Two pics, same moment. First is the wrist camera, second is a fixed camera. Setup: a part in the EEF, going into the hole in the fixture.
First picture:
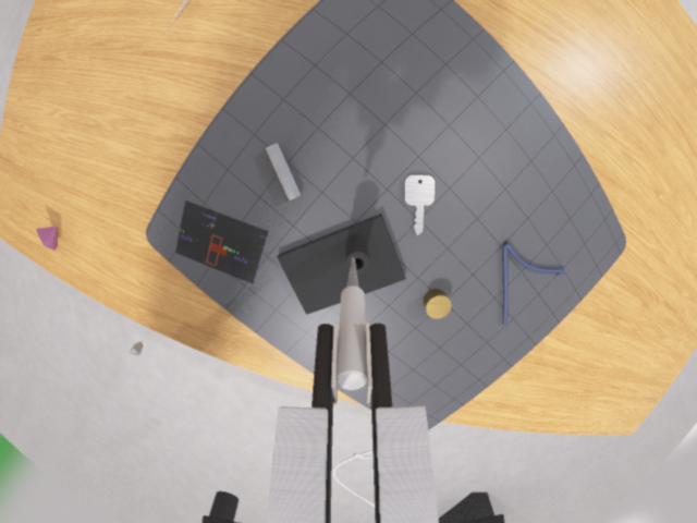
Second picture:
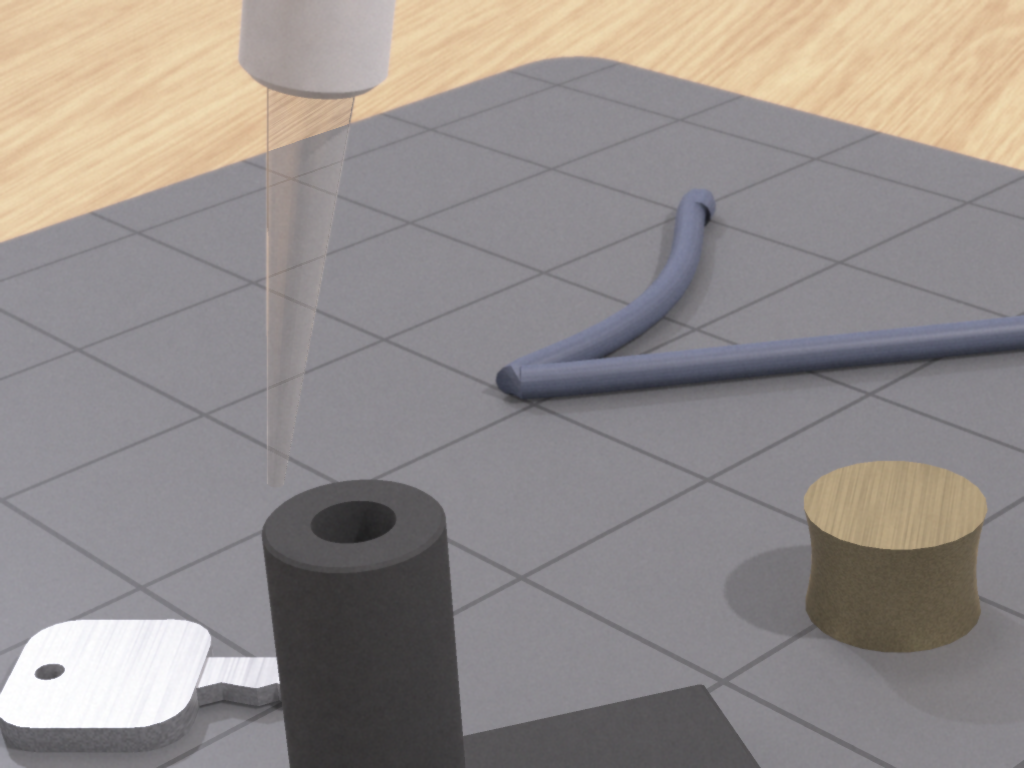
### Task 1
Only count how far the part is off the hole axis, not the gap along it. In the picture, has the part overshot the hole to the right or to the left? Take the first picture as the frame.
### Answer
It has overshot to the left.
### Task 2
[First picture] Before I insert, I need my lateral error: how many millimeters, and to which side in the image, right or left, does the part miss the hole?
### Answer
3.0 mm, left
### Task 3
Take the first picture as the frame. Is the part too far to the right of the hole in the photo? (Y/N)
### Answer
N
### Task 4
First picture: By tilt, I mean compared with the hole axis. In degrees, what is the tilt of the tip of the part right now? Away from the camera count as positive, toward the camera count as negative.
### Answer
-11°
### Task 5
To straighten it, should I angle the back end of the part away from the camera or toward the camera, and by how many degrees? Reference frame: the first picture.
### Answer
Toward the camera, 11 degrees
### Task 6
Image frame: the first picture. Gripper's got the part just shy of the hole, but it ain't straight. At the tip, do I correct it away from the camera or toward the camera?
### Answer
Away
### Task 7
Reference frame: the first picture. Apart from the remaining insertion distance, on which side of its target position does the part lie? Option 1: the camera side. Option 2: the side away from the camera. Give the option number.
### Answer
1
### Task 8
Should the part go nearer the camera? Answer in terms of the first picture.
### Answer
No
